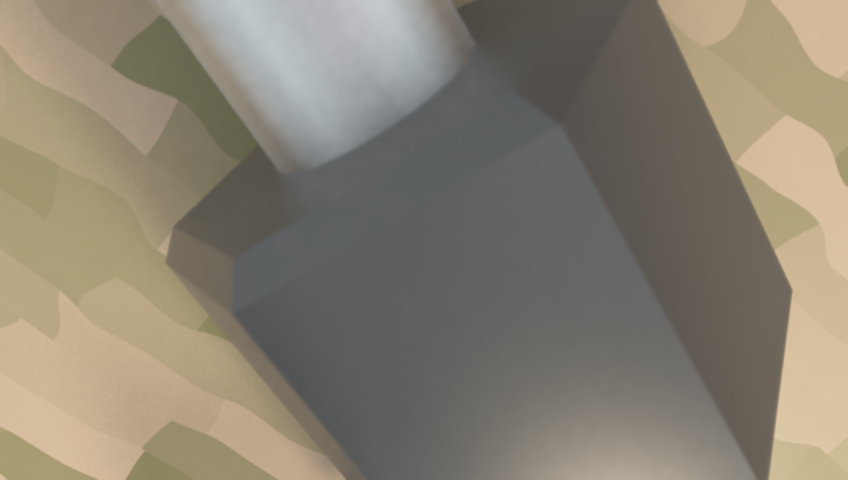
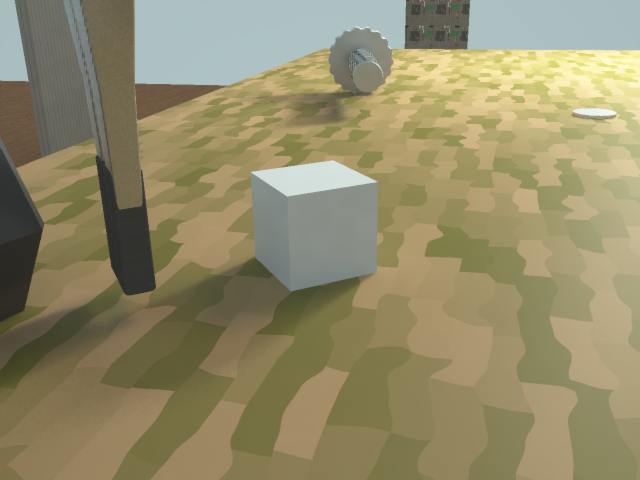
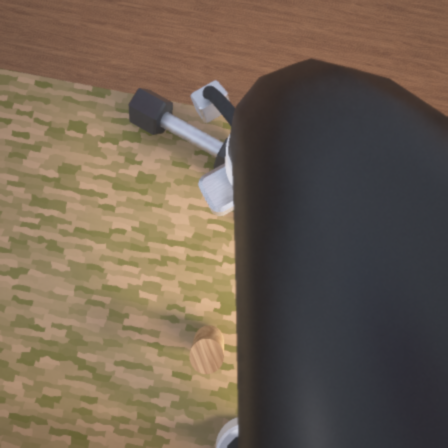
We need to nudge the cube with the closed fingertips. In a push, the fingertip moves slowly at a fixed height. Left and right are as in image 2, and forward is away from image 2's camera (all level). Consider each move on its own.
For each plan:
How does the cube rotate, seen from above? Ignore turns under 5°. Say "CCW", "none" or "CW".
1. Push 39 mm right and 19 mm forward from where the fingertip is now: none
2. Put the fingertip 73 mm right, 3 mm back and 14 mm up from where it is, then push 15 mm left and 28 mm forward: CCW
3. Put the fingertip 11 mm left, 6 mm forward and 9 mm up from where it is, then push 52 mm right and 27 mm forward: CW
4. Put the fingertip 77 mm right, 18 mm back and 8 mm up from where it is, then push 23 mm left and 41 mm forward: CCW
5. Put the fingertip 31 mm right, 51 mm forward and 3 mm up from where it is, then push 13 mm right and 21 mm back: none
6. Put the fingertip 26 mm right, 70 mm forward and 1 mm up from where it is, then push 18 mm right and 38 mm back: none
